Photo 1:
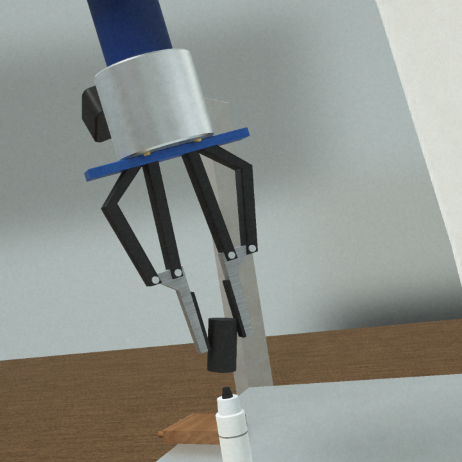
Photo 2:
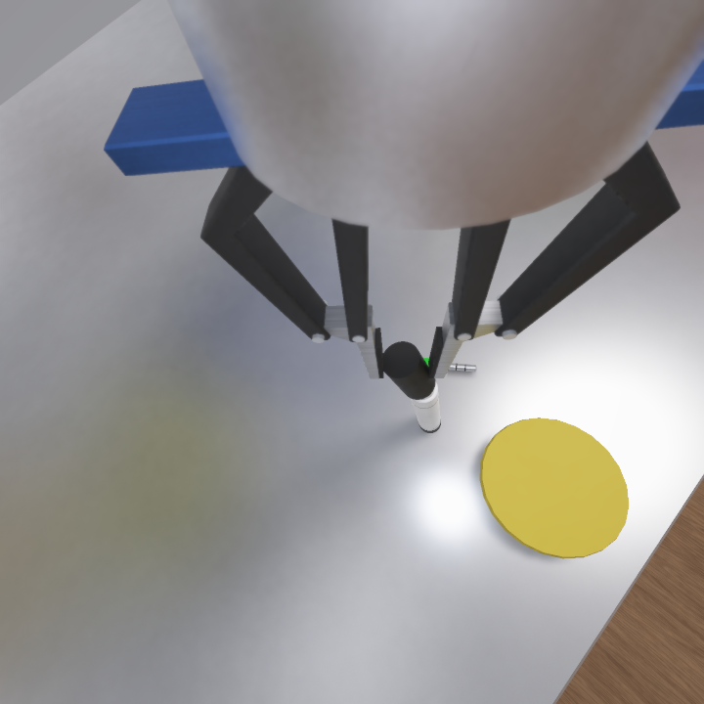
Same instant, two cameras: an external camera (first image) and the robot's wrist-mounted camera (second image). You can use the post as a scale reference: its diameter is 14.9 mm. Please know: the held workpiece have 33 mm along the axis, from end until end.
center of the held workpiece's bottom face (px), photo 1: (221, 370)
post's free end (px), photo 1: (225, 387)
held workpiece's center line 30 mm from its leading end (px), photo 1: (222, 323)
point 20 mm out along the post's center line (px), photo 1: (221, 356)
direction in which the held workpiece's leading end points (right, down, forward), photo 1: [-0.03, 1.00, -0.02]
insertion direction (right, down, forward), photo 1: [0.16, 0.99, 0.02]
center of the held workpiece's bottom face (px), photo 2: (418, 383)
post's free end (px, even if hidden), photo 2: (420, 379)
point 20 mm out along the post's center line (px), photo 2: (418, 366)
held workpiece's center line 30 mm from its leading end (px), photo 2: (401, 362)
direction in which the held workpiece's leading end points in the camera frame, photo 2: [0.42, 0.42, 0.80]
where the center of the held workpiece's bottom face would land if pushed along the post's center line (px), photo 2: (419, 389)
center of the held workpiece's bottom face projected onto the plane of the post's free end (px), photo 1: (224, 385)
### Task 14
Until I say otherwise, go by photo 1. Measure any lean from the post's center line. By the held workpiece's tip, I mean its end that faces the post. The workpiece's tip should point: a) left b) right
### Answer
b
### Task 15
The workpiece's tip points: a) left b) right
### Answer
a
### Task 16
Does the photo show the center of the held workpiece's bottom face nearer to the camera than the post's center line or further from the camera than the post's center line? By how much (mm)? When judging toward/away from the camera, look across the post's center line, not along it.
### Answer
further, 5.8 mm
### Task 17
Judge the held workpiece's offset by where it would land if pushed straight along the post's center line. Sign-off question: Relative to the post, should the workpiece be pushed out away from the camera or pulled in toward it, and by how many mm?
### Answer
In toward the camera, 5.8 mm
